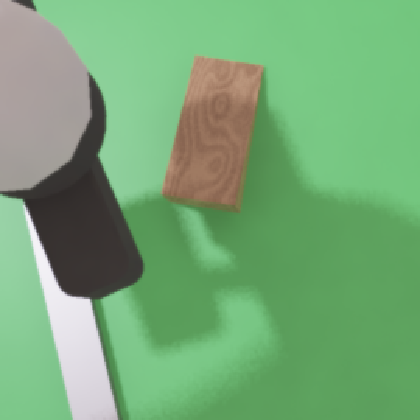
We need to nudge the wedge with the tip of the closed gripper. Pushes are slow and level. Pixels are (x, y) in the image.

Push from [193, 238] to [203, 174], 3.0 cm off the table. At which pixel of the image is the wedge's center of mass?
[211, 151]

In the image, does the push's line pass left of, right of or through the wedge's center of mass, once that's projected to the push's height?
Through it

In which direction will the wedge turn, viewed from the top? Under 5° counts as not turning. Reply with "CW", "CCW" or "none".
none
